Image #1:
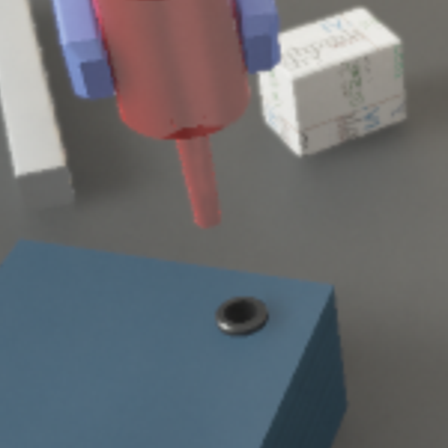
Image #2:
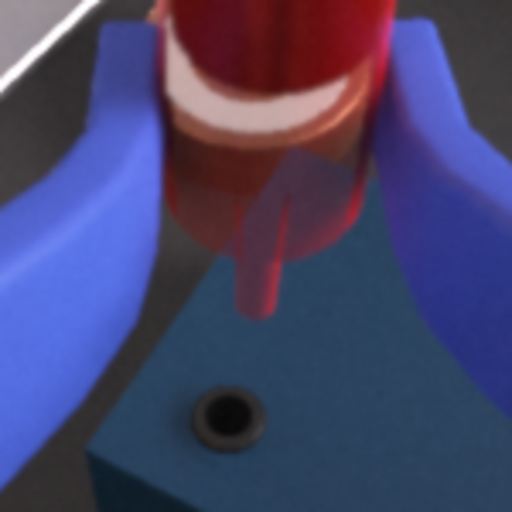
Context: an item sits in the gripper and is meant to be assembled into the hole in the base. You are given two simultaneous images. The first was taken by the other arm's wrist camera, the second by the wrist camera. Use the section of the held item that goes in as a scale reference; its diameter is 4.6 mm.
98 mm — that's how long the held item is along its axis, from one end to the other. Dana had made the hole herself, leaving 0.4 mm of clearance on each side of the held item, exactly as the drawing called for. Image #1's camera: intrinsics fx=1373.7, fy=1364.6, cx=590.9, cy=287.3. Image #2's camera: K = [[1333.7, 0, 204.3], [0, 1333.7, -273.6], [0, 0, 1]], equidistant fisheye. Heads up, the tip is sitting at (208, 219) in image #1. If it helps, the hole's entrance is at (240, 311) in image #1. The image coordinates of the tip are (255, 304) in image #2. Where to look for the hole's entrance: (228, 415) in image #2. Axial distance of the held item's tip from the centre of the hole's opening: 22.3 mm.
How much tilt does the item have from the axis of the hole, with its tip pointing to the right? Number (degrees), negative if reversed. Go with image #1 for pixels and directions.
0

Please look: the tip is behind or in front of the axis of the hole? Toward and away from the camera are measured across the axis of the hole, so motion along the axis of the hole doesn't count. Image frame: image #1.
in front

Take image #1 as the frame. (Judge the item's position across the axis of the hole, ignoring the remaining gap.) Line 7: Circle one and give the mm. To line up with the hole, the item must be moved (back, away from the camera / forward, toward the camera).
Back, away from the camera, 3 mm
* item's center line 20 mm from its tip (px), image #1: (187, 113)
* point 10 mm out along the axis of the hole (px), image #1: (232, 266)
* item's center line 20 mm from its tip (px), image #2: (263, 192)
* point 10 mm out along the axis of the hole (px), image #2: (229, 378)
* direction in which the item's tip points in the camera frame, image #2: [-0.01, 0.82, 0.57]
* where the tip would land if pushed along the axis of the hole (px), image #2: (249, 396)
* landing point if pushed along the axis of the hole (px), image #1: (228, 324)

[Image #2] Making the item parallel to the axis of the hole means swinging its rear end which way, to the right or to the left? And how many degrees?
0°
